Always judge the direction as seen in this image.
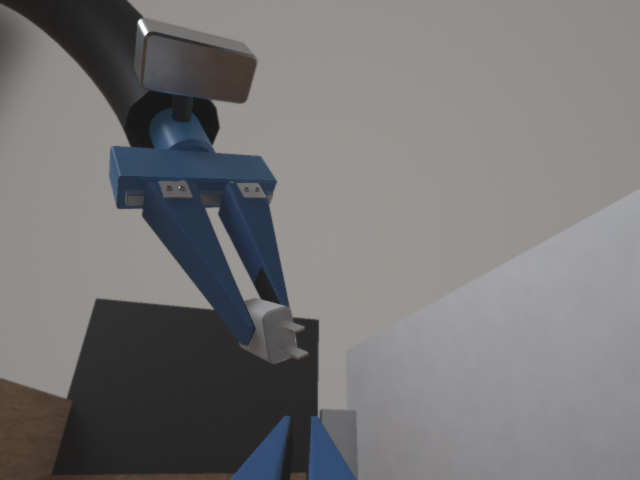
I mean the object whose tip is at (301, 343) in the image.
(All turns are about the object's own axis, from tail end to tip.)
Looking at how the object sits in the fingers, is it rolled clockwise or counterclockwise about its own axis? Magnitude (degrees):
Counterclockwise, 6°
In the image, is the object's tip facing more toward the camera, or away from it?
Toward
